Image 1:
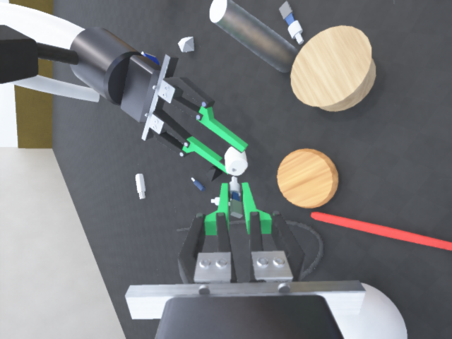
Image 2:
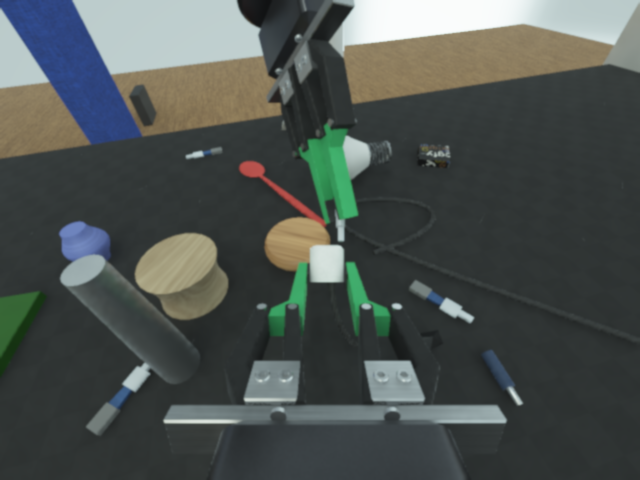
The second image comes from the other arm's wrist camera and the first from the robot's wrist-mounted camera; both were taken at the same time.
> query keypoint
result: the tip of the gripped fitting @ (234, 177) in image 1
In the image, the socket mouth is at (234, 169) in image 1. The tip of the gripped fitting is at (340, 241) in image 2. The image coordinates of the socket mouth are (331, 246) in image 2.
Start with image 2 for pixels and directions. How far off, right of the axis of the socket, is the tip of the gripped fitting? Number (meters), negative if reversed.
0.006

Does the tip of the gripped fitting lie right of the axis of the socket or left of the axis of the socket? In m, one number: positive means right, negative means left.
0.006

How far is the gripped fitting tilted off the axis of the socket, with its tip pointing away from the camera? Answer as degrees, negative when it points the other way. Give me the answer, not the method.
2.5

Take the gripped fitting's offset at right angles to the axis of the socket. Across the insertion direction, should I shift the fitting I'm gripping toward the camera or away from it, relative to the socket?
I should shift it toward the camera.

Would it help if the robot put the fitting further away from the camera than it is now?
No

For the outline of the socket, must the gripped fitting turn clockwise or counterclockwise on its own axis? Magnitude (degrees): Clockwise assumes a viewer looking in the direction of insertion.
Hard to tell from this view: somewhere between 8.0° clockwise and 43.0° counterclockwise. I'd look again from closer, or from another side.
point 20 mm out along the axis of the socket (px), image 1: (235, 183)
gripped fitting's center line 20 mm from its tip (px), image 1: (235, 191)
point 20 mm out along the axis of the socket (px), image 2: (331, 218)
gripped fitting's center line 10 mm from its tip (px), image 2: (340, 226)
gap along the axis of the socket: 0.004 m
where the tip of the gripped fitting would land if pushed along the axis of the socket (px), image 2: (340, 247)
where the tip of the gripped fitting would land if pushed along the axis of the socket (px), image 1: (234, 175)
